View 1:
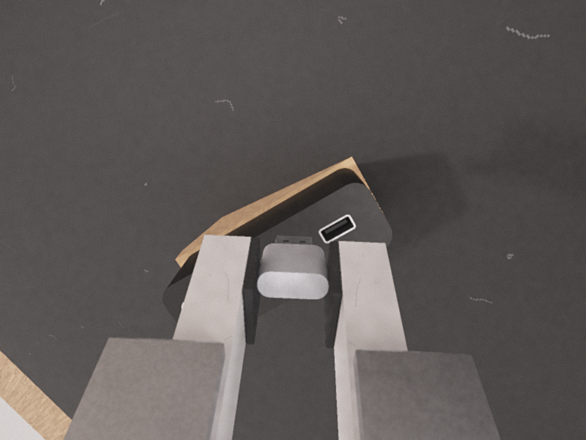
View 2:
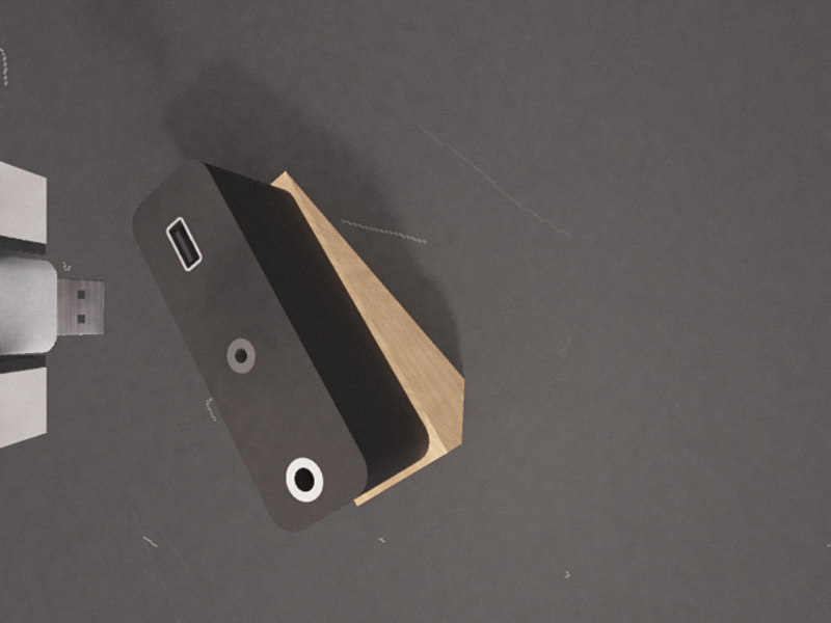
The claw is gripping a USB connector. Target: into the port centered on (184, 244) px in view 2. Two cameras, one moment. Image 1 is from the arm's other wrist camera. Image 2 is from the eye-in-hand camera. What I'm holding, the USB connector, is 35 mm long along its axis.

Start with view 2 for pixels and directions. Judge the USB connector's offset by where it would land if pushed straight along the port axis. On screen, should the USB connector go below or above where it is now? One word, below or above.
above

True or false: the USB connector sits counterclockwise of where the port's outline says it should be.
False.

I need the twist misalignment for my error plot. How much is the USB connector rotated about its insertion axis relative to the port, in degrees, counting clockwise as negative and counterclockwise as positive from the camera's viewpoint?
-33°

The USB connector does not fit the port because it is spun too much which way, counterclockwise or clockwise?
clockwise
